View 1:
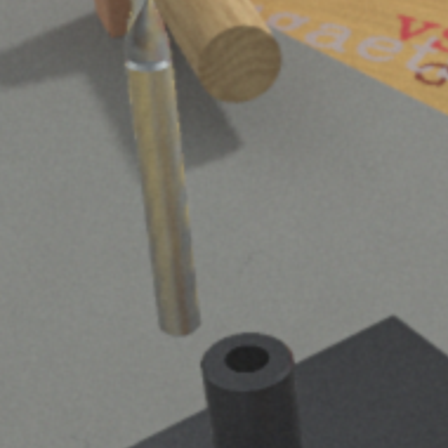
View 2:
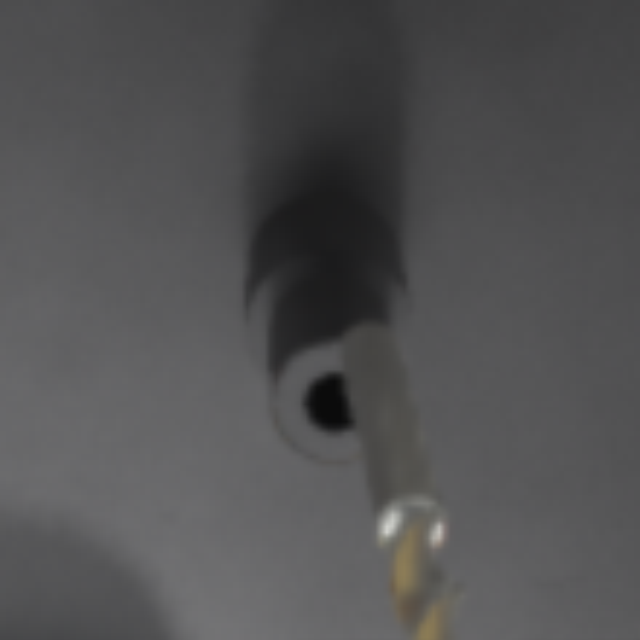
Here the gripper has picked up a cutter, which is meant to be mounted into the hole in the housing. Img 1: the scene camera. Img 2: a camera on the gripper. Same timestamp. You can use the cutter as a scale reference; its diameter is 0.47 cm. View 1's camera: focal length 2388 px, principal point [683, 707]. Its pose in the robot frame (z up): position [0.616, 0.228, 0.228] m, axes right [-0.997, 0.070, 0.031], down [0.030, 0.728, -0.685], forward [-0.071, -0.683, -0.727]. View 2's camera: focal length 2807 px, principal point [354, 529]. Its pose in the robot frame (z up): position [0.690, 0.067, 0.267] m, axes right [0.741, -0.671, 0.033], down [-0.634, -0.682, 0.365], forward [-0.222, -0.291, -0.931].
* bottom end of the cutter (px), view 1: [180, 327]
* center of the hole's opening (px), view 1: [247, 358]
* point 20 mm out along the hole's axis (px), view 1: [228, 212]
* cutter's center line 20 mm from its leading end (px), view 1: [160, 165]
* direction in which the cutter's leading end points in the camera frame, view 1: [-0.04, 0.75, 0.66]
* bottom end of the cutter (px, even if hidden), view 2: [369, 348]
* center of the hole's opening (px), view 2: [335, 402]
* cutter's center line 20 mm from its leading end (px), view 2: [394, 455]
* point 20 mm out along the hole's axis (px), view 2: [343, 490]
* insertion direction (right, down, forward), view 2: [-0.03, -0.36, 0.93]
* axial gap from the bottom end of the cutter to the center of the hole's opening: 7 mm
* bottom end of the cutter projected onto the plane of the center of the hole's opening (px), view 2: [365, 320]
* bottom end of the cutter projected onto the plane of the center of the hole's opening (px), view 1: [188, 379]

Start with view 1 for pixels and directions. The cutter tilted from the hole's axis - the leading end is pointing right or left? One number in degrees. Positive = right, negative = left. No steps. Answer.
-1

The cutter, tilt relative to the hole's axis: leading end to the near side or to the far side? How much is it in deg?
5 deg to the near side

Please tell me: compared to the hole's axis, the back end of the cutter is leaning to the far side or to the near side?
far side

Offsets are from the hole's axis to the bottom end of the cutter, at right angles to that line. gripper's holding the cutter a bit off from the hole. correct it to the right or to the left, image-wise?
to the right

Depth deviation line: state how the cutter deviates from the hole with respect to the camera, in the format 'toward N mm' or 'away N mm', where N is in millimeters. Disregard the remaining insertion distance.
toward 2 mm

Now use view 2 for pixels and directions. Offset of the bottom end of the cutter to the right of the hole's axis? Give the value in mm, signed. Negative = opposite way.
+3

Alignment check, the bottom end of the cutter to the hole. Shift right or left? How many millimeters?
3 mm left

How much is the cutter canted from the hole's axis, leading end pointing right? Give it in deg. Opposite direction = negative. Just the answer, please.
-3

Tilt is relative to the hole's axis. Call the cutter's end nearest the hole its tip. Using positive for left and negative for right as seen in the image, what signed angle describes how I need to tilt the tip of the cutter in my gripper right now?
-3°
